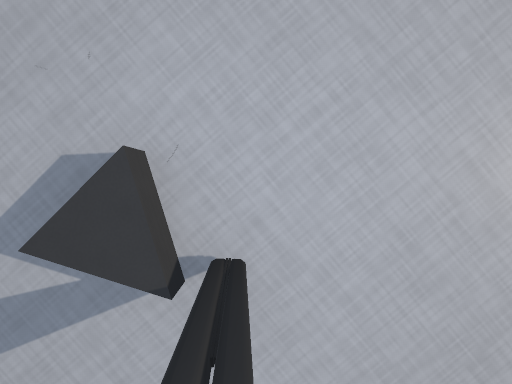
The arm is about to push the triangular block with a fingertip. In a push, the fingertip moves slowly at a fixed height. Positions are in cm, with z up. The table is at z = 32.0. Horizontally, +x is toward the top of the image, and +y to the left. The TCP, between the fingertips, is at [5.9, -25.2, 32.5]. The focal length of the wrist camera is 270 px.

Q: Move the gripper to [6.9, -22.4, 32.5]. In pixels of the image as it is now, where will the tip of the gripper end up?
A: [155, 237]

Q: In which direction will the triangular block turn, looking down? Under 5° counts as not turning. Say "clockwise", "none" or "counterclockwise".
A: clockwise
